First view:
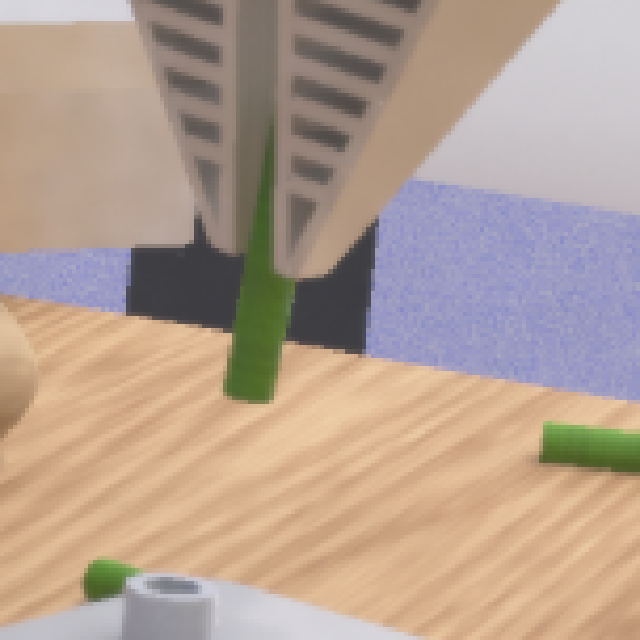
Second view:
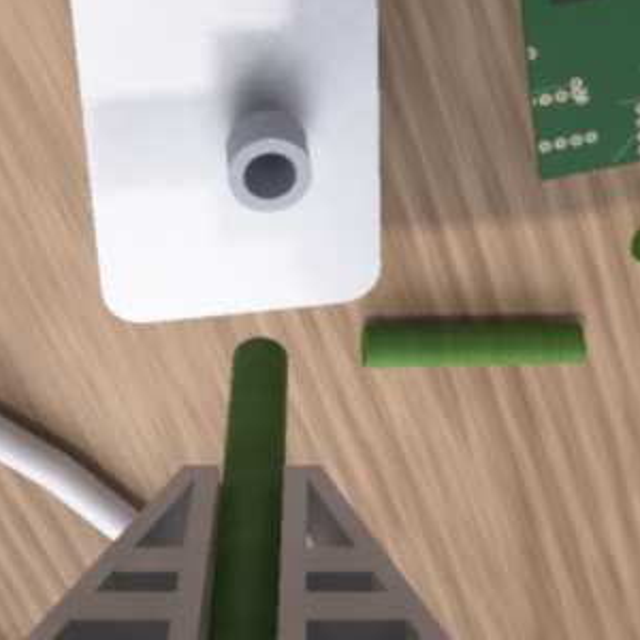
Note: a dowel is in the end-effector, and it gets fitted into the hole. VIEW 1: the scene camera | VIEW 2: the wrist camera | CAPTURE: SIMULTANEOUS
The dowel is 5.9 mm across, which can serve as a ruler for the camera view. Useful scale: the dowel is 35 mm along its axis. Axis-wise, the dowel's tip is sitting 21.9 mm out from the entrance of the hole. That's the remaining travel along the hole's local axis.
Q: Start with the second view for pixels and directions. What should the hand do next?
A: Swing the dowel's back end 6° right, pivoting on its tip. Shift the dowel 0.003 m right and 0.007 m closer to the camera. Then slide it straight in.
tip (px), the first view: (247, 395)
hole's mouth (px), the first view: (172, 586)
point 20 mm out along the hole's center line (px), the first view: (188, 415)
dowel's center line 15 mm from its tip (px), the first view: (271, 268)
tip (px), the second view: (260, 359)
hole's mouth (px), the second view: (270, 176)
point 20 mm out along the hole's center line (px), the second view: (282, 288)
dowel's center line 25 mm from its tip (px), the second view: (247, 590)
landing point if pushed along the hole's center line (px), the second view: (250, 226)
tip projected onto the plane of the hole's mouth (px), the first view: (230, 581)
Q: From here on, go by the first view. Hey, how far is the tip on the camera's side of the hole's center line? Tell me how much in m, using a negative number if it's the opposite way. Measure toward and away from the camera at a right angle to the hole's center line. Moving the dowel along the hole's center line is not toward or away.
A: -0.004
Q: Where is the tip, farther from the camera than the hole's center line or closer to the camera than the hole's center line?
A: farther
